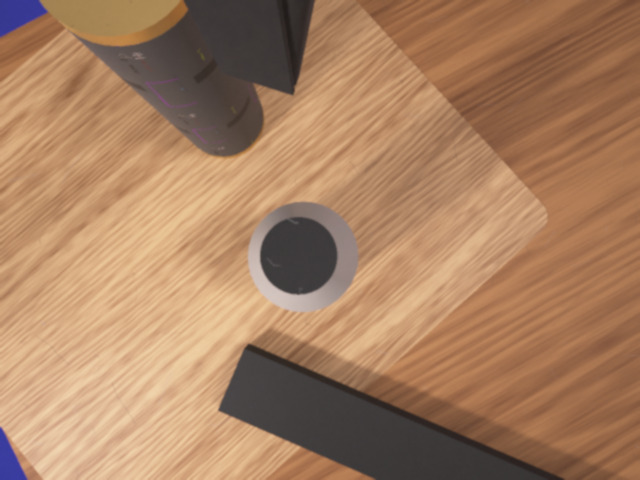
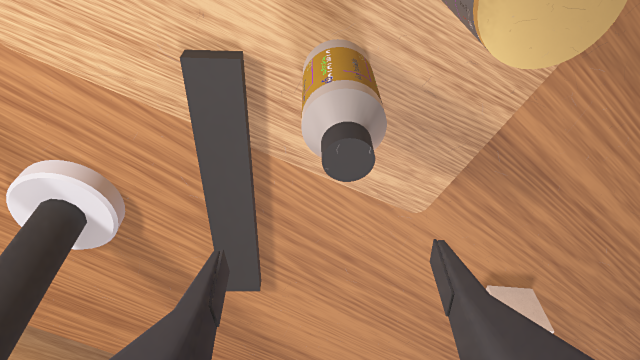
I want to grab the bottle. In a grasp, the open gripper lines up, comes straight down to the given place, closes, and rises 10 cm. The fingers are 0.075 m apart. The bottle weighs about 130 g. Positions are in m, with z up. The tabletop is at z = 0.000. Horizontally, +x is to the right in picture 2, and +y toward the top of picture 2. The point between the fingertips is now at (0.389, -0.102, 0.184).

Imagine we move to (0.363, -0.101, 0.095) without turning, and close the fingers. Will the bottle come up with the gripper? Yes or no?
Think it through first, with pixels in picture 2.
Open fingertips: (204, 130) and (345, 122)
Their height above the table: 0.095 m
Way in: a finger hits the bottle at (347, 137).
Answer: No

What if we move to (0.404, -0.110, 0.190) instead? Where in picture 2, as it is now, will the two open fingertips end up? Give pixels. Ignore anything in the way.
(270, 285) and (474, 275)

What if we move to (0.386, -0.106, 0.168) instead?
(227, 237) and (413, 227)

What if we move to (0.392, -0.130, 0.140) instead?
(254, 228) and (407, 221)

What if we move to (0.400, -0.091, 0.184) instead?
(254, 237) and (468, 226)
